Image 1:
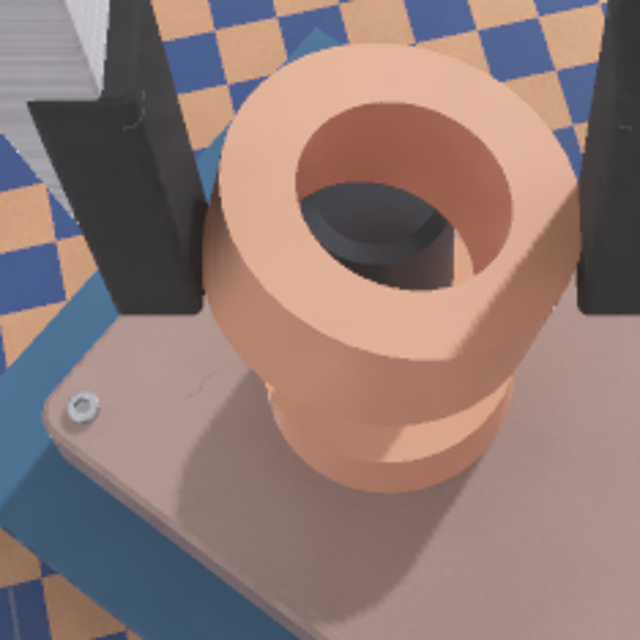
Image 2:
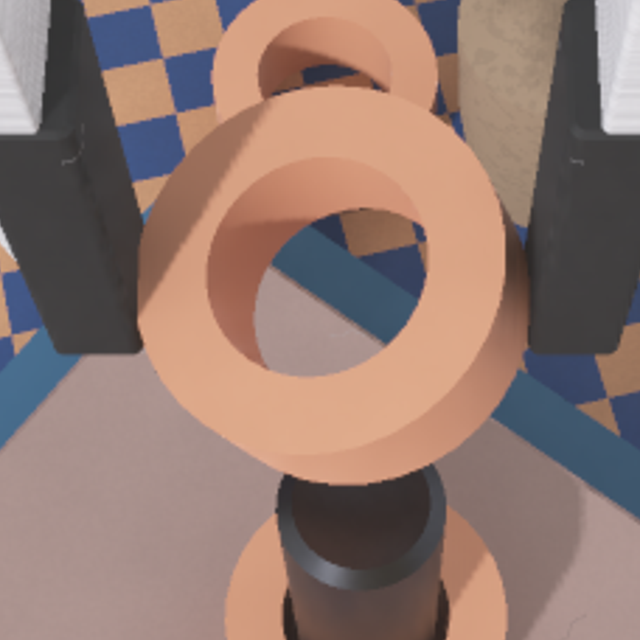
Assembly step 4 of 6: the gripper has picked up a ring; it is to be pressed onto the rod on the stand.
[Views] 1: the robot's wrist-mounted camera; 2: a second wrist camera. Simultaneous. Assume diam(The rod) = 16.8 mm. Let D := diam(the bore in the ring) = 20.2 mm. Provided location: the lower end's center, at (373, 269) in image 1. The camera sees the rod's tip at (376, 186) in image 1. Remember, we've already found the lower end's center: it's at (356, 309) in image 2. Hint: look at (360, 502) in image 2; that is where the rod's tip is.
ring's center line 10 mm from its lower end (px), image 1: (396, 215)
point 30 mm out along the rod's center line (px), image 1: (365, 39)
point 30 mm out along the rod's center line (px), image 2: (356, 390)
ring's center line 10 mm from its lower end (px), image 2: (327, 277)
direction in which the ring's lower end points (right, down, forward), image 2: [0.24, 0.27, 0.93]
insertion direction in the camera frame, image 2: [0.00, 0.40, 0.92]
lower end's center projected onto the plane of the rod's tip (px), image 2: (358, 358)
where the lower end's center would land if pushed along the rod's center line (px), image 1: (377, 317)

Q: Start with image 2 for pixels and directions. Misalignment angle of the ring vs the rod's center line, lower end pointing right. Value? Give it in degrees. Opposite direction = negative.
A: 14

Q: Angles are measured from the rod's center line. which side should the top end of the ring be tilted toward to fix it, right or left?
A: right

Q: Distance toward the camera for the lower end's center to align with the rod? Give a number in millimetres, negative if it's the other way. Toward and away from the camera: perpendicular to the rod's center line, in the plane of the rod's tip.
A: 15.1

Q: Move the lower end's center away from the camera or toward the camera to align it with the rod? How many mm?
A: toward, 15.1 mm

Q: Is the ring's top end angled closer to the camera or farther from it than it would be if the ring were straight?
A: It's angled closer to the camera.

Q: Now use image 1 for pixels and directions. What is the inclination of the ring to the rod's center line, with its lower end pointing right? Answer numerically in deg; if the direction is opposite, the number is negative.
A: -15

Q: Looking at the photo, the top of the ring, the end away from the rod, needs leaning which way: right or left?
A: left
